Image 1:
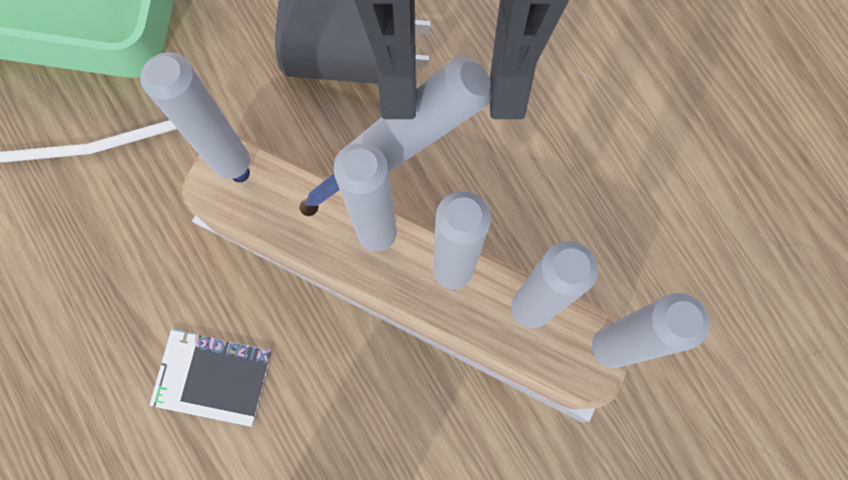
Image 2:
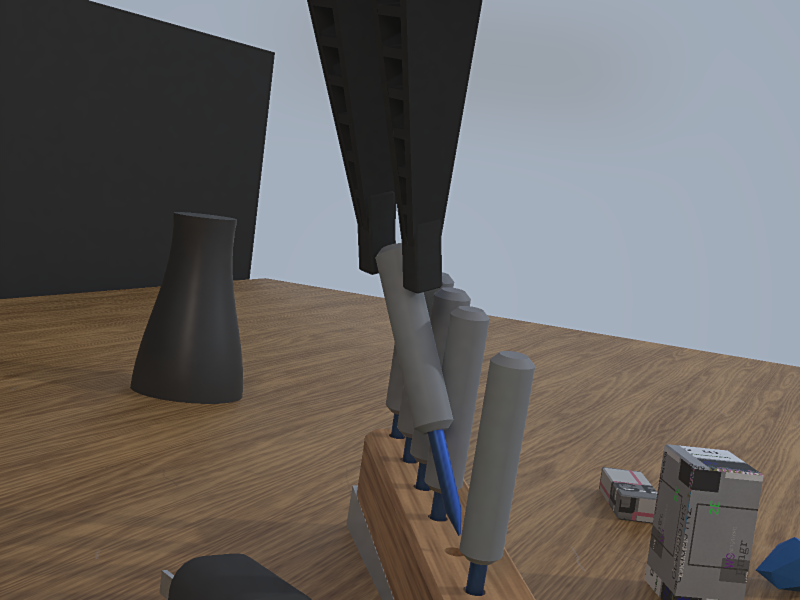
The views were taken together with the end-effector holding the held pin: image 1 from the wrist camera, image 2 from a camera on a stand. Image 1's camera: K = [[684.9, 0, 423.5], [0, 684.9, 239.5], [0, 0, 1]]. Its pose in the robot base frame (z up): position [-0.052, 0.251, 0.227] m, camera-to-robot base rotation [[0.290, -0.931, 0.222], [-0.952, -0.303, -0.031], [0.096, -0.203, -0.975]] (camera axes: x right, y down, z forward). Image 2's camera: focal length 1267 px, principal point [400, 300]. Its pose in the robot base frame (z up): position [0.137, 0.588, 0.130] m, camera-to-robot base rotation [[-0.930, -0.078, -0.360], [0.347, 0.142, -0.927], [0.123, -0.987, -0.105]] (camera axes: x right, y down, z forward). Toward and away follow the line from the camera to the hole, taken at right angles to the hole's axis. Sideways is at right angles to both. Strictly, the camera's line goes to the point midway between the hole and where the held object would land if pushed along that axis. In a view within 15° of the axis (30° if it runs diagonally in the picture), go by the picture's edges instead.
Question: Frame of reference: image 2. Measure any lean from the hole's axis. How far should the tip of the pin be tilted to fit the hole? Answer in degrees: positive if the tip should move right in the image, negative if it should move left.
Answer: -23°

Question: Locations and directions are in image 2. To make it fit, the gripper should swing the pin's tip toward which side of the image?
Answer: Left
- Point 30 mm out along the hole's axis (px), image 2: [471, 448]
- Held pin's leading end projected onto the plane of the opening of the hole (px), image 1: [308, 209]
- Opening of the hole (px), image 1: [309, 207]
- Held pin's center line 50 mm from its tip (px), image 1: [390, 142]
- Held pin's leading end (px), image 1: [306, 204]
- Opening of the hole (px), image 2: [454, 551]
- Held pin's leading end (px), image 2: [459, 535]
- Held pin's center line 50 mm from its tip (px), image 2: [419, 359]
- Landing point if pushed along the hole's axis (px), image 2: [456, 551]
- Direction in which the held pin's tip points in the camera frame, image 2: [0.22, 0.95, -0.21]

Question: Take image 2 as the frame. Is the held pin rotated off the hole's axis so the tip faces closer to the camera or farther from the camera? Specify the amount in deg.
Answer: Closer, 23°

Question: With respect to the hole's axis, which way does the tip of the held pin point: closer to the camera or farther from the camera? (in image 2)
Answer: Closer
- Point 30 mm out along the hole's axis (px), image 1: [289, 172]

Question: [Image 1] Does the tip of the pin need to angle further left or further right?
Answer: Further right

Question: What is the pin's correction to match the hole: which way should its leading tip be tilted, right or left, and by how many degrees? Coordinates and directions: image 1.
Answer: Right, 28 degrees

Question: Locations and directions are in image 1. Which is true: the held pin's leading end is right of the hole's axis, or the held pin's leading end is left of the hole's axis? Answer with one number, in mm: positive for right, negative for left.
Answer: 0
